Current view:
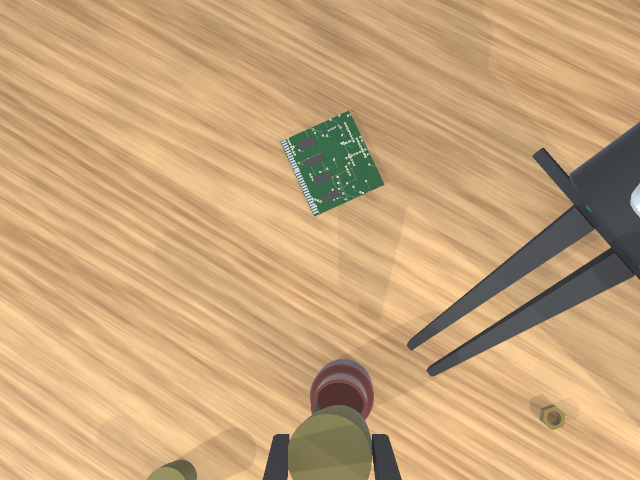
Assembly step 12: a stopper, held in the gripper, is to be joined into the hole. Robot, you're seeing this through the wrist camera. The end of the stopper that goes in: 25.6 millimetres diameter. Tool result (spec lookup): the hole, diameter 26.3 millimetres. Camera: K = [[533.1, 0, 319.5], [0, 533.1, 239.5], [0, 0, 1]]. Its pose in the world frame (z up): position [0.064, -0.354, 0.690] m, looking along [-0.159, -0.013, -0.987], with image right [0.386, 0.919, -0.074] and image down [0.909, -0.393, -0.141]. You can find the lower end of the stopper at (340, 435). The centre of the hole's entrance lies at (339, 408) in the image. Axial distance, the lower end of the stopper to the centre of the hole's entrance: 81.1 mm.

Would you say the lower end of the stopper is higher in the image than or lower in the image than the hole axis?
higher

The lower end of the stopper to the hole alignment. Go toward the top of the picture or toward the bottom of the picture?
down

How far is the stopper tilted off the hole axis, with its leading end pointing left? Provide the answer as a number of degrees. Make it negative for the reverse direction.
-5

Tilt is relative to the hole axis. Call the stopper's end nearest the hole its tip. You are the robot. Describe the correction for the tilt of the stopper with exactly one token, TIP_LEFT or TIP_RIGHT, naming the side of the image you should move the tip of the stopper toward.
TIP_LEFT

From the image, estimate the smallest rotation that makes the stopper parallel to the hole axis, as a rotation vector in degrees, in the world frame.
[-6, 0, 0]

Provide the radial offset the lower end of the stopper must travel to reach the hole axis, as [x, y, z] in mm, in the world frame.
[2.3, -4.8, 0.0]

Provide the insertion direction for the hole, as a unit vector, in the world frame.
[0.00, 0.00, -1.00]

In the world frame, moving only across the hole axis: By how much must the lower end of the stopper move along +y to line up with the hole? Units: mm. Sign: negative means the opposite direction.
-4.8

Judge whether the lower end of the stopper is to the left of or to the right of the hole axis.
right

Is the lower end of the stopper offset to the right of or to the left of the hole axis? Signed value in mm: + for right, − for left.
3.5

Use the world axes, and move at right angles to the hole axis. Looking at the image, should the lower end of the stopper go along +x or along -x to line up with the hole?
+x

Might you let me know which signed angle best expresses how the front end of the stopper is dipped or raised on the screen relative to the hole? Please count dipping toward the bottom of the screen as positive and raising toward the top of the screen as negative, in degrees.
-2°

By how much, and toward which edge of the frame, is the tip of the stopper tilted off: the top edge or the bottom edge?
2° toward the top edge

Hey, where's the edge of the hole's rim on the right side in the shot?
(364, 408)

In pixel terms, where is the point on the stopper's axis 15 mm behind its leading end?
(334, 446)

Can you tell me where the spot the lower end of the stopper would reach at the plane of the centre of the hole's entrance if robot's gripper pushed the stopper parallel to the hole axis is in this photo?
(345, 400)

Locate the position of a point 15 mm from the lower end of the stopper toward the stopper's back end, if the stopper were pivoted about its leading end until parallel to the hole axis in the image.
(338, 444)
